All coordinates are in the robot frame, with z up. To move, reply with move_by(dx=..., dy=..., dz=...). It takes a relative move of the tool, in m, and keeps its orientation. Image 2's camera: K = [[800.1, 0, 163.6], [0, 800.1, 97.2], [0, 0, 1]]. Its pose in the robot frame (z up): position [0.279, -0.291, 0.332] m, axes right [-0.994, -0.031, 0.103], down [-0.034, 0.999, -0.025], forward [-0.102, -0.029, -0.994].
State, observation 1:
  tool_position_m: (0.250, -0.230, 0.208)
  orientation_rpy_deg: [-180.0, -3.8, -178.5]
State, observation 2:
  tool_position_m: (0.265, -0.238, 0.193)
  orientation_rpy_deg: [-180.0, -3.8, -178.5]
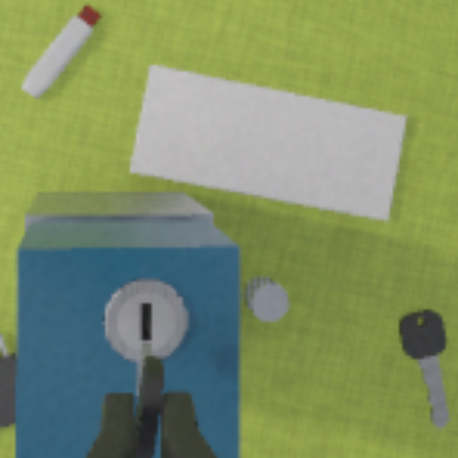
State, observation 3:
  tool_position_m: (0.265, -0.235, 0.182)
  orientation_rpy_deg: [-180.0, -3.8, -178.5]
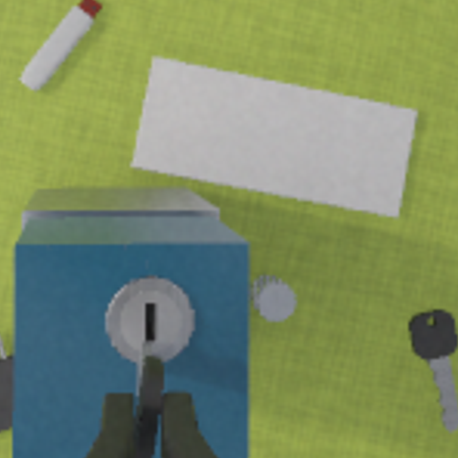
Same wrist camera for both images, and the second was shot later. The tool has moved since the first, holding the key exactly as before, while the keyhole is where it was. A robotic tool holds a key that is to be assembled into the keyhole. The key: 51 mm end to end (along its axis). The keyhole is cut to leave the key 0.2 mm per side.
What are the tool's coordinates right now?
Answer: (0.265, -0.235, 0.182)
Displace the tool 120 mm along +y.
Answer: move_by(dx=0.000, dy=0.120, dz=0.000)
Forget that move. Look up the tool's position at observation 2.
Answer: (0.265, -0.238, 0.193)
